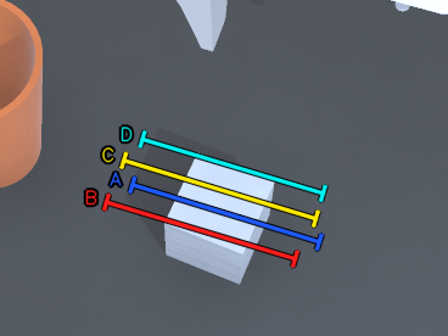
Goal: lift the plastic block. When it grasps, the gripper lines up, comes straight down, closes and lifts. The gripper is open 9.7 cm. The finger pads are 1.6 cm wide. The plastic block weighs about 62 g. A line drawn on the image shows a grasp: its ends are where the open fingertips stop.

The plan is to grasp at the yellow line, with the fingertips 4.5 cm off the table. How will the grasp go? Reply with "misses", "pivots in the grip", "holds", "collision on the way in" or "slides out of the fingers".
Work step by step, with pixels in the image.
Open fingertips: [123, 160] and [315, 218]
Way in: clear.
Between the pads: nothing. They close 0.3 cm short of it.
Answer: misses
